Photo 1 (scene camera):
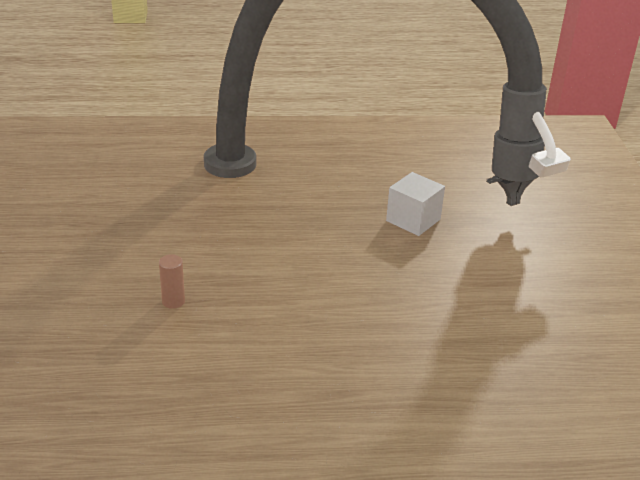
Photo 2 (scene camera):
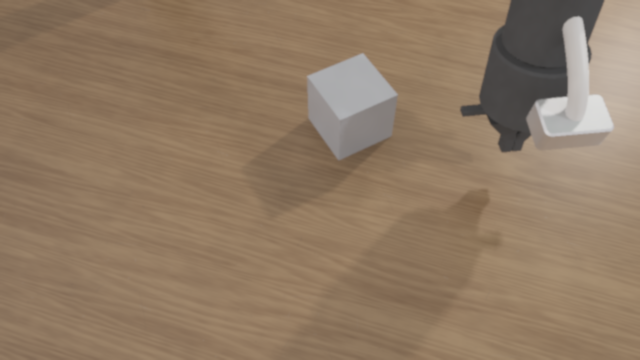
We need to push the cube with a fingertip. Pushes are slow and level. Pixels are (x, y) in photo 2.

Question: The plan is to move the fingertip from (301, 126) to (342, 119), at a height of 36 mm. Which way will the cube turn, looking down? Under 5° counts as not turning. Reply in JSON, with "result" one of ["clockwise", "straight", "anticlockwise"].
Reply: {"result": "anticlockwise"}
